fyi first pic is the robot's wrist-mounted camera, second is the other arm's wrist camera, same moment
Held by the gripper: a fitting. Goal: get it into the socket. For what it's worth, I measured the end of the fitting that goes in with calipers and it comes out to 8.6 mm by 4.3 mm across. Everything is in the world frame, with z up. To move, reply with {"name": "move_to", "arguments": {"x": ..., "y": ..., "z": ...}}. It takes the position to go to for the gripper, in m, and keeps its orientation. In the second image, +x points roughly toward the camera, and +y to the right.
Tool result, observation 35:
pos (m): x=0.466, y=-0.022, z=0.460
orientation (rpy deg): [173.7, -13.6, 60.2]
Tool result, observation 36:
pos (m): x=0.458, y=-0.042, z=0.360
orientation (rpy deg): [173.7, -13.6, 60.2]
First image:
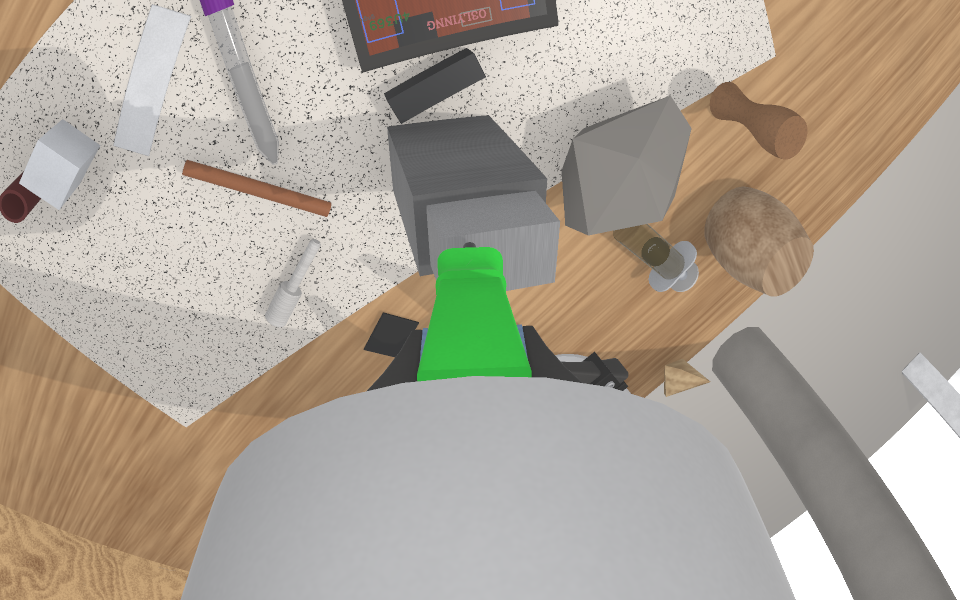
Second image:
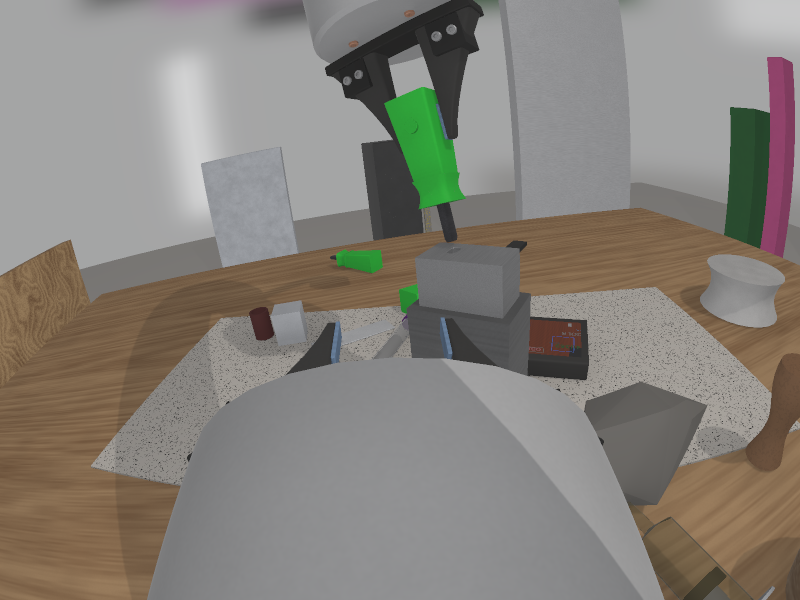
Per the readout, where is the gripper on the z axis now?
0.360

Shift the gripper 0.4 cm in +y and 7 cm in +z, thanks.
{"name": "move_to", "arguments": {"x": 0.458, "y": -0.038, "z": 0.430}}
